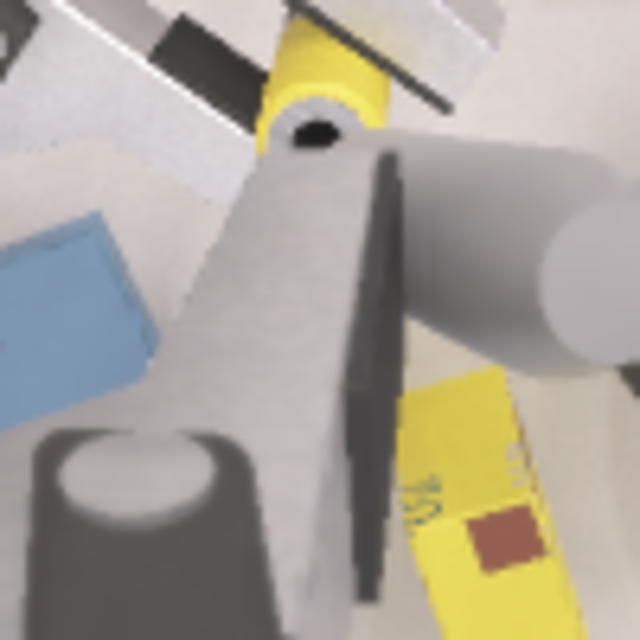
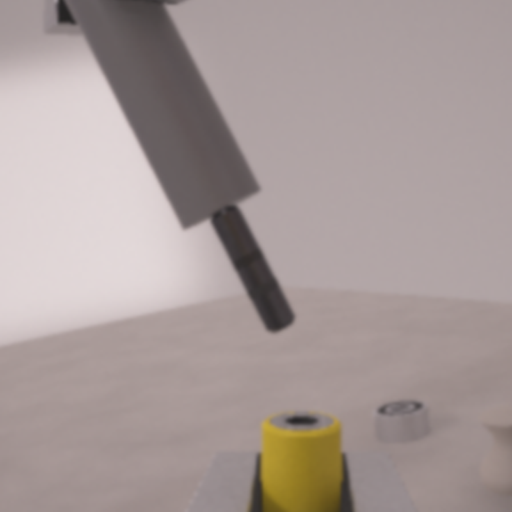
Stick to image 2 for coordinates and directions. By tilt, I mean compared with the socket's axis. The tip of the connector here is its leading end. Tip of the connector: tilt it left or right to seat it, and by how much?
Left by 26.9°
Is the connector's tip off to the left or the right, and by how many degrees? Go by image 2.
The right, 26.9°
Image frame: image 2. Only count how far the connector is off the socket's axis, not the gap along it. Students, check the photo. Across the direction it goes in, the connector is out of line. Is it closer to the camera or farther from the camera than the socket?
Farther
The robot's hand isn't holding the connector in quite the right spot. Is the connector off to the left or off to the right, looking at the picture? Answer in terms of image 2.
It's off to the left.
